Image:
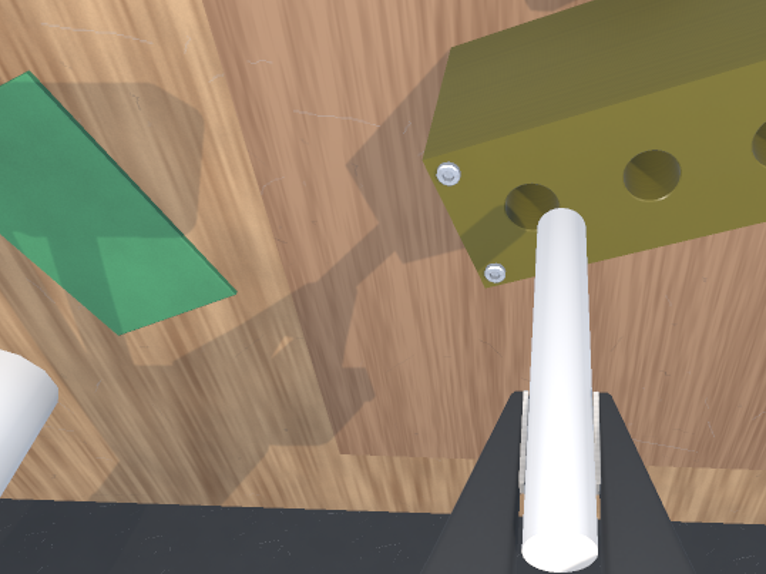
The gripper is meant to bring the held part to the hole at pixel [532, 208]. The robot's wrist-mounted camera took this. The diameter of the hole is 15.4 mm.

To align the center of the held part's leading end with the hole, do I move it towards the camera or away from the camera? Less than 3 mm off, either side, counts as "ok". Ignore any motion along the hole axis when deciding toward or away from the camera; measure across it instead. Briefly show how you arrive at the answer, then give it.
Tip at (561, 227), hole at (532, 208)
Gap along the axis ≈ 24.6 mm
Pushed straight in, it lands at (562, 173)
Its miss has a component of 36.2 px towards the camera
Scale that way ≈ 3.13 px/mm
Offset = 36.2 / 3.13 = 11.6 mm
Answer: Away
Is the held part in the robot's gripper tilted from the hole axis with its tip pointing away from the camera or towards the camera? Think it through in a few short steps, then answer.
Tip at (561, 227)
50 mm back along its center line: (560, 364)
If it were straight, that would be at (559, 374)
The difference has a component of 10.2 px towards the camera
At about 3.4 px/mm, that's 10.2 / 3.4 = 3.0 mm
Its tail end leans asin(3.0 / 50) = 3° that way, so its tip points away from the camera
Answer: Away
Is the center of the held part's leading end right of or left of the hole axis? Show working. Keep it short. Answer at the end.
Tip at (561, 227), hole at (532, 208)
Gap along the axis ≈ 24.6 mm
Pushed straight in, it lands at (562, 173)
Its miss has a component of 28.9 px right
Scale that way ≈ 3.6 px/mm
Offset = 28.9 / 3.6 = 8.0 mm
Answer: Right
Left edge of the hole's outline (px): (505, 207)
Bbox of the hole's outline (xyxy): [505, 184, 558, 230]
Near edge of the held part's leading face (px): (562, 208)
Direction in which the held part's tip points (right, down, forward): [0.03, -0.70, 0.71]
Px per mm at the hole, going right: 3.5
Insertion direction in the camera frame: [0.03, -0.74, 0.67]
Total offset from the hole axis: 14.1 mm
